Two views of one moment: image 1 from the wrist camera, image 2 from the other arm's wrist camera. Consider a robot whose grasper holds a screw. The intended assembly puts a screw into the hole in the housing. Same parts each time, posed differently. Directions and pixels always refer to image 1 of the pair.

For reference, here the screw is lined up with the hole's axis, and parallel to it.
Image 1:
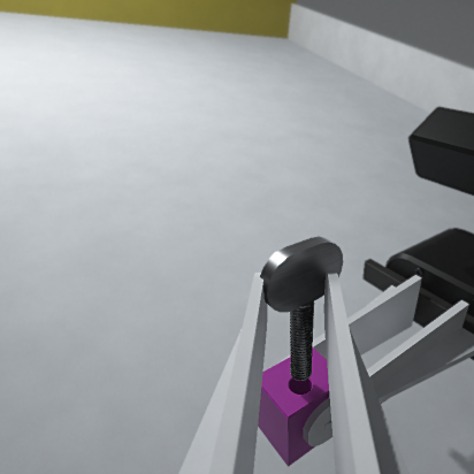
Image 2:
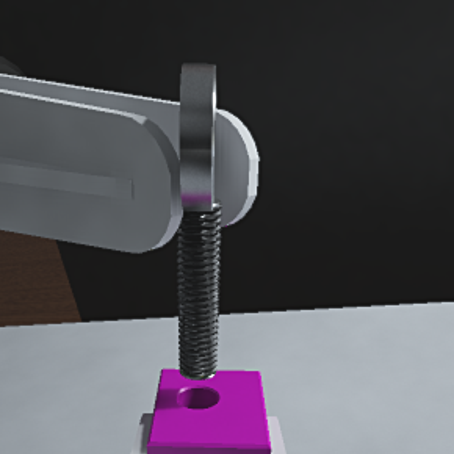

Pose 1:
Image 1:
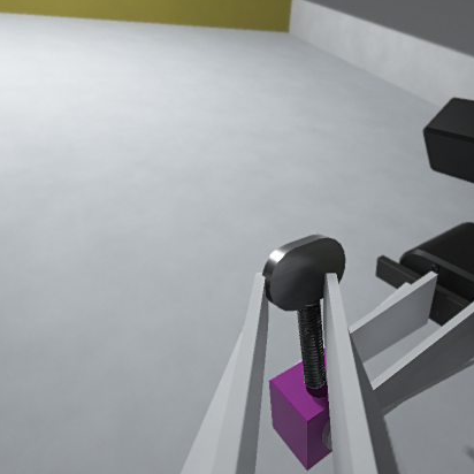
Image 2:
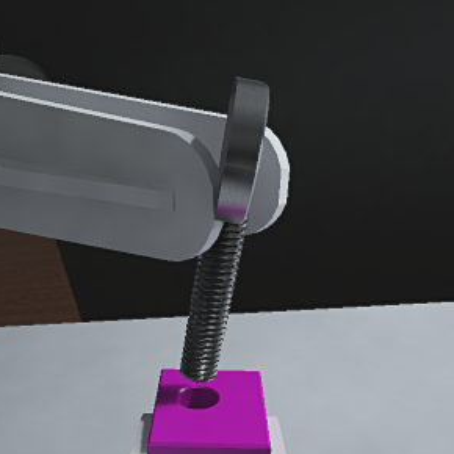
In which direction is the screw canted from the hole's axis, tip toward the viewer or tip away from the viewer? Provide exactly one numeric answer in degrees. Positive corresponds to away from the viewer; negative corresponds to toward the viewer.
-7
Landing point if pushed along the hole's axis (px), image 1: (314, 389)

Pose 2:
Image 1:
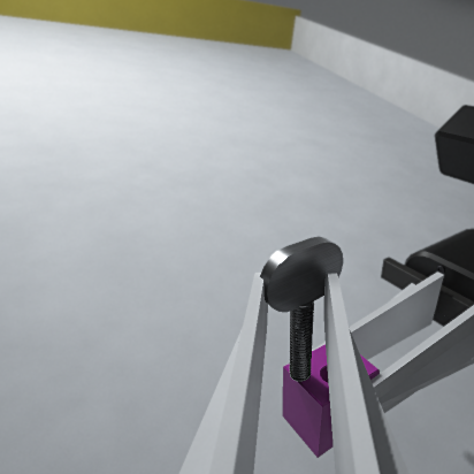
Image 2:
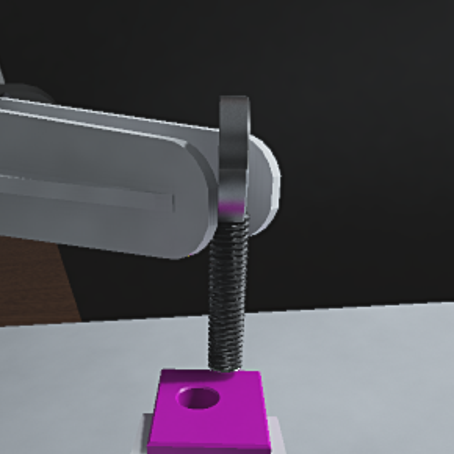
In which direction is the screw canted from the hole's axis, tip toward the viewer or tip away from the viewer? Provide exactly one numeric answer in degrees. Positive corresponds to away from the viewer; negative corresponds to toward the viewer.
1
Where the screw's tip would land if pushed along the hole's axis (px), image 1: (299, 377)

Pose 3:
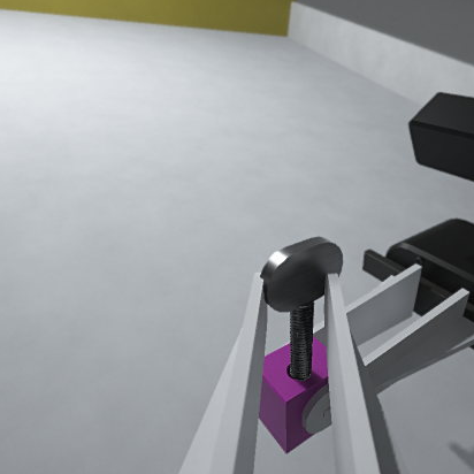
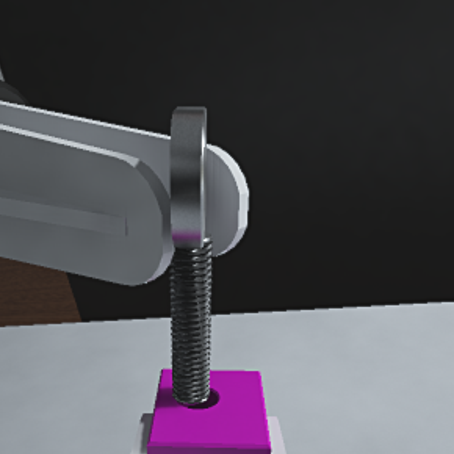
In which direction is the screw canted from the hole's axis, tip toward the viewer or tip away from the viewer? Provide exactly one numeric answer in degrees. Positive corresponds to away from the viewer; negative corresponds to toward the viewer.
0
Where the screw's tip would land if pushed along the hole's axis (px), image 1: (300, 373)

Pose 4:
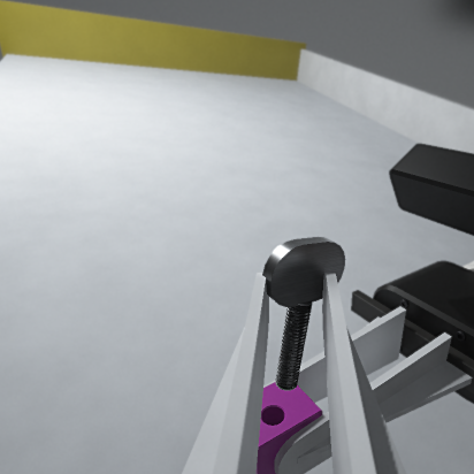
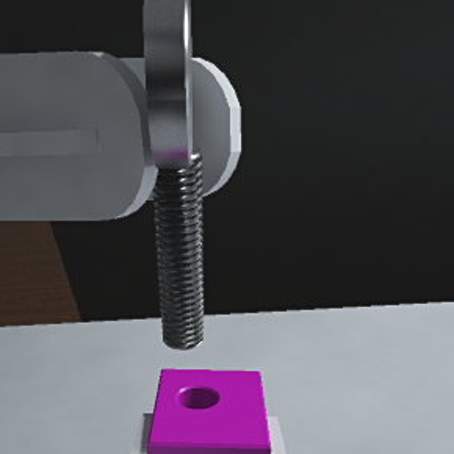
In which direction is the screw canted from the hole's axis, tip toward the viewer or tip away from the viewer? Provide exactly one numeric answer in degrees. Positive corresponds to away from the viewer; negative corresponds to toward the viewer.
-4
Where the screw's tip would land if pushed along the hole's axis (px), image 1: (286, 414)

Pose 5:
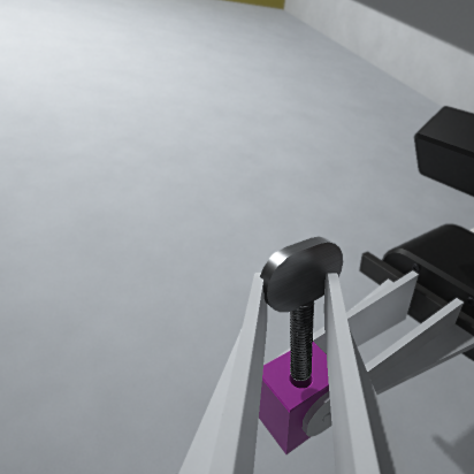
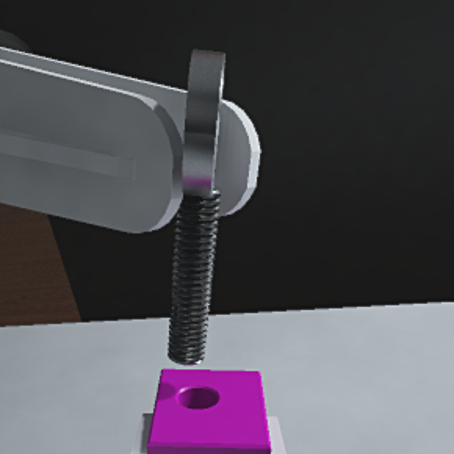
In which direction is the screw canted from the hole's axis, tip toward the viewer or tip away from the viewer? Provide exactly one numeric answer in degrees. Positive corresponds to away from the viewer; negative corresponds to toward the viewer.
-3
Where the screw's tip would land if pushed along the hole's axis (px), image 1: (299, 386)
